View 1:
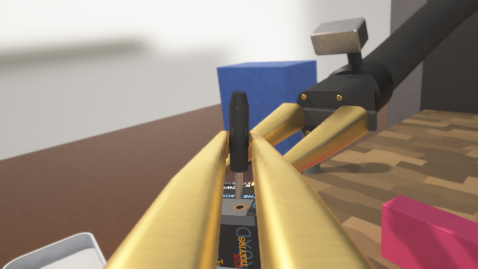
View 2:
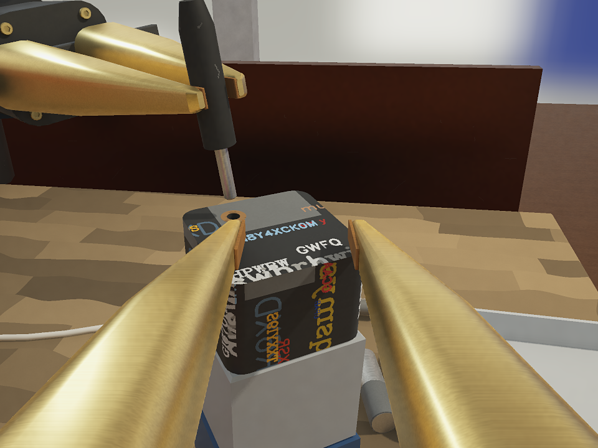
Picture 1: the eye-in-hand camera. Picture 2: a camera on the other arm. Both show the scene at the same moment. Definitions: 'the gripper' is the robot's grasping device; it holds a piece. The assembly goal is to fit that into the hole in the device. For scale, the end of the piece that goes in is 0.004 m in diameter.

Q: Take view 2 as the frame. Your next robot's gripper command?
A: Tilt the piece's rear end 8.4 degrees right and 3.1 degrees toward the camera, pivoting on its tip. Shift the piece 0.6 mm right and 0.9 mm toward the camera. Then slide it straight in.
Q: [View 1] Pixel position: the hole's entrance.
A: x=239, y=207
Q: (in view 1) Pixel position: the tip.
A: x=239, y=197
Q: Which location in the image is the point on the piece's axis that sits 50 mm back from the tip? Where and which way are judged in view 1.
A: x=239, y=110
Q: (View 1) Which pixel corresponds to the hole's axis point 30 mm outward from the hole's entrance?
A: x=235, y=156
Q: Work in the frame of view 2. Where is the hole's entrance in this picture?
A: x=233, y=216
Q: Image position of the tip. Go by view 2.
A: x=230, y=198
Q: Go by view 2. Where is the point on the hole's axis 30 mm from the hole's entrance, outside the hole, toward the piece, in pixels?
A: x=230, y=127
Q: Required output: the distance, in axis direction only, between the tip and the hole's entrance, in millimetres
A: 6.2 mm
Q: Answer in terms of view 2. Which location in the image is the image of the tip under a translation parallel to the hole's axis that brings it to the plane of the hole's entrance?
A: x=231, y=215
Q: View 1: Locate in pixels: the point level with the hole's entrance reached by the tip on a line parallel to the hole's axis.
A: x=239, y=208
